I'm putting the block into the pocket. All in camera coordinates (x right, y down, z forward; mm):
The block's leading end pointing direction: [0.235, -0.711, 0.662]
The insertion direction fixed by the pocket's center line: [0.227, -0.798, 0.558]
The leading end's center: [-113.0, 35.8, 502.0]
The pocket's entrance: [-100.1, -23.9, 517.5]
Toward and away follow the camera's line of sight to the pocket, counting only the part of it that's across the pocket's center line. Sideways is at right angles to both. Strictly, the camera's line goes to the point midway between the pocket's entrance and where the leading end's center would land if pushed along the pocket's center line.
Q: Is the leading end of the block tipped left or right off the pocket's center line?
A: Right

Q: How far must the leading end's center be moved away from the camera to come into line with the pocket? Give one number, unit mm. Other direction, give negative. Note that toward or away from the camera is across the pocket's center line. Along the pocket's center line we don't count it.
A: -20

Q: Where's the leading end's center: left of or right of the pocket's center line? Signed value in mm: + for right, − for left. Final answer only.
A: 9

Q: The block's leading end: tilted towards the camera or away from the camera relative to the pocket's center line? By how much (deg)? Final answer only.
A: Away, 7 degrees
